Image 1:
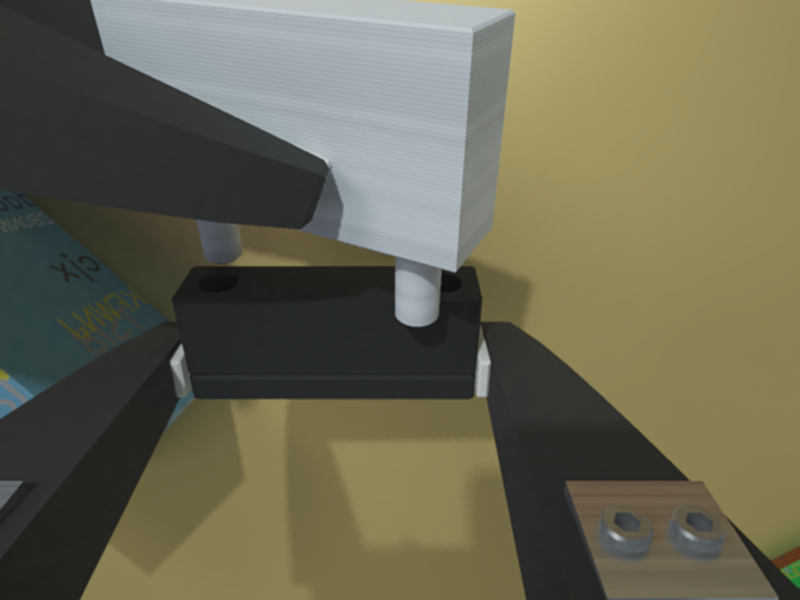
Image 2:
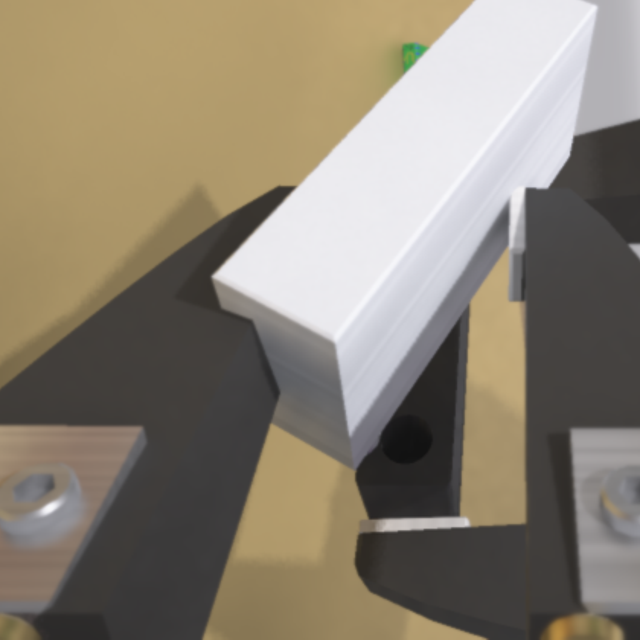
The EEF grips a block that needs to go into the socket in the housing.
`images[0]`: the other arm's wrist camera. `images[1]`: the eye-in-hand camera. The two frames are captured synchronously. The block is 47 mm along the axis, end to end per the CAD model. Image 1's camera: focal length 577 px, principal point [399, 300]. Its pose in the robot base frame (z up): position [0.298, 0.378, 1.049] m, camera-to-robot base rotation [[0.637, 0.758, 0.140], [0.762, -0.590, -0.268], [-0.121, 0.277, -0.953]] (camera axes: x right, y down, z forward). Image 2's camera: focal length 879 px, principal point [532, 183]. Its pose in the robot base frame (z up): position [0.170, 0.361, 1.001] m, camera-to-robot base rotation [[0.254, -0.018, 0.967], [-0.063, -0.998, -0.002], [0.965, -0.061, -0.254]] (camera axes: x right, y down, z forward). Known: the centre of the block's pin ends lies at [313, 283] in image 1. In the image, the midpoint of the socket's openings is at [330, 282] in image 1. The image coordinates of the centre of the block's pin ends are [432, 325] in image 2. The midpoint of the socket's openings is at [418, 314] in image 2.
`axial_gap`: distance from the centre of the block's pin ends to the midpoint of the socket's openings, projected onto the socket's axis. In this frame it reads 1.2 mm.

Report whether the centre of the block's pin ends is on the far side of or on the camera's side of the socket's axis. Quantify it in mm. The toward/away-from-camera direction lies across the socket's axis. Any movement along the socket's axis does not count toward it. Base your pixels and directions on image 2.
3.2 mm to the camera's side
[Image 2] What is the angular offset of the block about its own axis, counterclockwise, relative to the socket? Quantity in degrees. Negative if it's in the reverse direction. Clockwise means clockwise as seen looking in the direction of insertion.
-27
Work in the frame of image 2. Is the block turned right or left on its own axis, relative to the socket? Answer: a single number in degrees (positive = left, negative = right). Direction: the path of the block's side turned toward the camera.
27
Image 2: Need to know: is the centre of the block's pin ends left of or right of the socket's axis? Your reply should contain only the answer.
Right
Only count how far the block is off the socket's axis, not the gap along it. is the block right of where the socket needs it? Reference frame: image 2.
yes
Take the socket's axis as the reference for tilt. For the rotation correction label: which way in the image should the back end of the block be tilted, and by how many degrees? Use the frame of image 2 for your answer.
Left, 4°
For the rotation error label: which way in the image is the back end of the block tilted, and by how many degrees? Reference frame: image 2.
Right, 4°
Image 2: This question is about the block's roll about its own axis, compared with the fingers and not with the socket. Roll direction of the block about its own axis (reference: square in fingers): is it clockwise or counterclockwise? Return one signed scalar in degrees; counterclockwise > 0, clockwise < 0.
-27
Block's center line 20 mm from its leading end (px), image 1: [303, 181]
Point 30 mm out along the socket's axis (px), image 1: [319, 121]
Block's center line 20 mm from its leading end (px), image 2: [433, 251]
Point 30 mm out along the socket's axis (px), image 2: [400, 196]
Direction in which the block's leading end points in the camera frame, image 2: [-0.09, 0.65, 0.76]
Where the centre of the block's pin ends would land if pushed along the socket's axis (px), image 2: [433, 329]
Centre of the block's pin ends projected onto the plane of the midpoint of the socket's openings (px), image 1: [313, 289]
